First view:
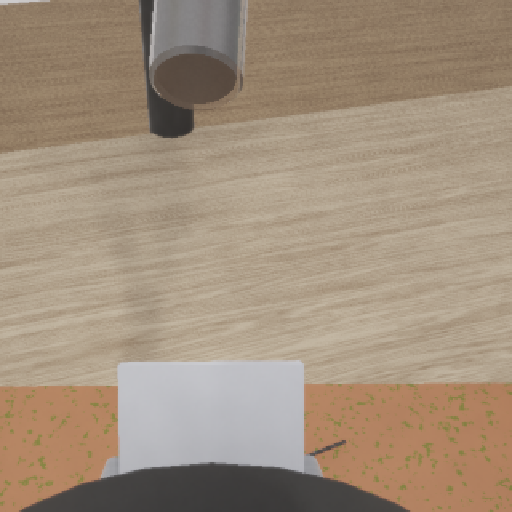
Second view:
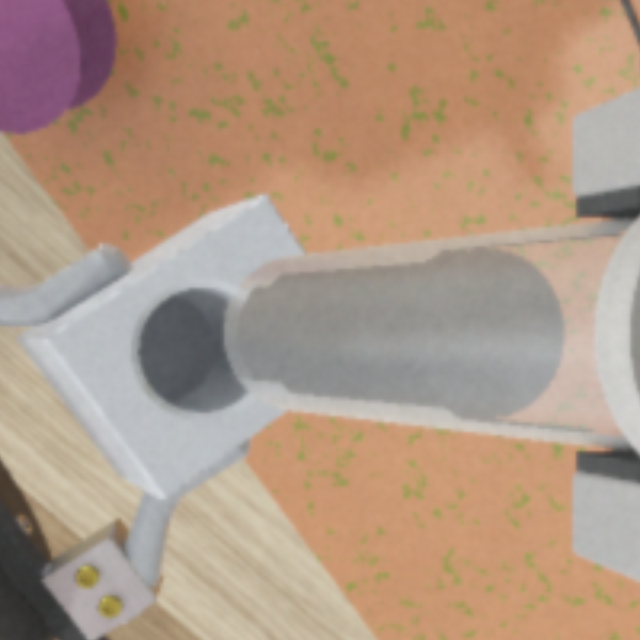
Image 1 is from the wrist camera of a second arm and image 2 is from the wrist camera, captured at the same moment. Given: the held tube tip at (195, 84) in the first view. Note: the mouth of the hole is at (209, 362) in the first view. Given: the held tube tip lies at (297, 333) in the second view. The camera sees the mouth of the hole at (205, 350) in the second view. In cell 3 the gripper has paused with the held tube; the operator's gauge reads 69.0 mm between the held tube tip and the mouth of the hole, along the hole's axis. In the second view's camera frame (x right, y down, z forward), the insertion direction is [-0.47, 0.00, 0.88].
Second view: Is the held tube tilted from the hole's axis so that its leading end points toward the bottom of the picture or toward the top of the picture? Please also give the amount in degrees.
0°
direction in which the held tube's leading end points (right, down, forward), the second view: [-0.57, 0.00, 0.82]
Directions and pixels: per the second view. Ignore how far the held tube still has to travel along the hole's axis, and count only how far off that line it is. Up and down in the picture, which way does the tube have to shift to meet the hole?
Down
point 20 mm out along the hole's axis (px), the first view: (208, 281)
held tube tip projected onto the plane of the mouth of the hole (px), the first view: (198, 362)
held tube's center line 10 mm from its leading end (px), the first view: (198, 46)
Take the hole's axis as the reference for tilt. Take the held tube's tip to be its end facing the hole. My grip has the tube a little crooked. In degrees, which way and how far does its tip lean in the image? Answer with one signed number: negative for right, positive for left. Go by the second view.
7°
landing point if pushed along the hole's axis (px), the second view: (204, 333)
